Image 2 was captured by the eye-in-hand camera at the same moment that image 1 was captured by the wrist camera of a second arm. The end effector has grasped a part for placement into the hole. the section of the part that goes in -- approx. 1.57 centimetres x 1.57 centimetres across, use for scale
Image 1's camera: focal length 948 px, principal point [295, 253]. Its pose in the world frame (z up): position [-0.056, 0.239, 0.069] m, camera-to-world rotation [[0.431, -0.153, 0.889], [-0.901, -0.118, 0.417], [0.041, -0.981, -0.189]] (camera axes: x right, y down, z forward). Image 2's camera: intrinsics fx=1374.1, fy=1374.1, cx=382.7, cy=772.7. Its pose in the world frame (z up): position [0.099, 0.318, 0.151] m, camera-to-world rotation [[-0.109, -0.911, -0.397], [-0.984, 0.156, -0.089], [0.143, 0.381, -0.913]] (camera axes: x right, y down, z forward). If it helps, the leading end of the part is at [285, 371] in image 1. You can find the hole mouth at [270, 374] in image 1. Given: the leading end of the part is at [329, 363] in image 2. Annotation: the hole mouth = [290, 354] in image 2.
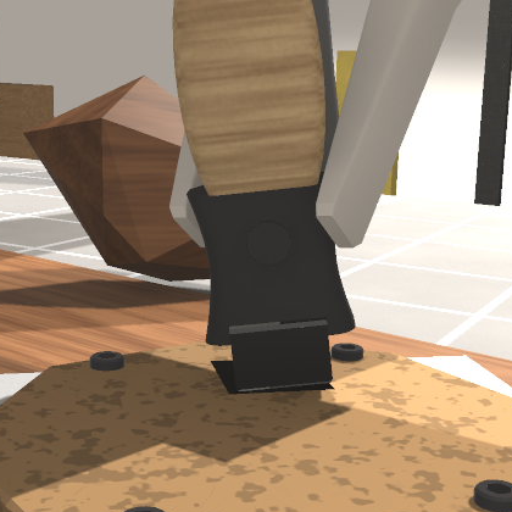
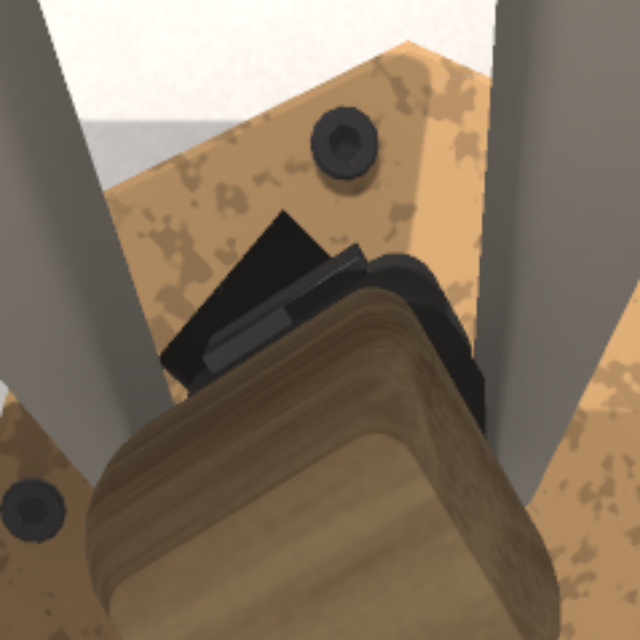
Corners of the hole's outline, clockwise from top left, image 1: [210, 361], [306, 357], [335, 389], [229, 394]
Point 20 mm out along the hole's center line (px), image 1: [274, 260]
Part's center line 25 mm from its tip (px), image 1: [269, 227]
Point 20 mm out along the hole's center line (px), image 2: [310, 379]
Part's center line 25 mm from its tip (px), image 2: [328, 431]
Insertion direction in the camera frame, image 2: [-0.14, -0.38, 0.91]
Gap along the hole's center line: 1.4 mm
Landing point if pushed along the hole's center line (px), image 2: [327, 361]
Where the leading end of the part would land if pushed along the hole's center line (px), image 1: [285, 379]

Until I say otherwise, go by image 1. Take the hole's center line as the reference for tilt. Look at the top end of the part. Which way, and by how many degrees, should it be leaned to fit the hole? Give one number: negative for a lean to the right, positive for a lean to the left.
-8°

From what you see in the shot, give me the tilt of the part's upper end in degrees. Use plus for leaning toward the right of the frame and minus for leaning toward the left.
-8°

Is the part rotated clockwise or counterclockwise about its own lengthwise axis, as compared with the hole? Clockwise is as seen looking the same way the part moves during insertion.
Clockwise

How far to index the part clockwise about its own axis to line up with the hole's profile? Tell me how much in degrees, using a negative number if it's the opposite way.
-15

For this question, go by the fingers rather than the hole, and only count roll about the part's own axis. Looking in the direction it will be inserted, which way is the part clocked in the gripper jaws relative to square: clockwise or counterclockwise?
Counterclockwise

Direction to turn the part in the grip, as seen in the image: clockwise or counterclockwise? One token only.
clockwise

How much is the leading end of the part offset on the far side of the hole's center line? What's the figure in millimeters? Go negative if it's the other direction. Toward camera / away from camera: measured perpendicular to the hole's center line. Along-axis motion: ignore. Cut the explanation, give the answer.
-2.4

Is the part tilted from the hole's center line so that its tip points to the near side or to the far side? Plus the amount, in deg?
1 degree to the far side

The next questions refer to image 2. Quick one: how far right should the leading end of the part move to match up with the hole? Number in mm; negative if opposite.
-3.5

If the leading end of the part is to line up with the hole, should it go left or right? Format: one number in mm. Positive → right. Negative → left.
-3.5
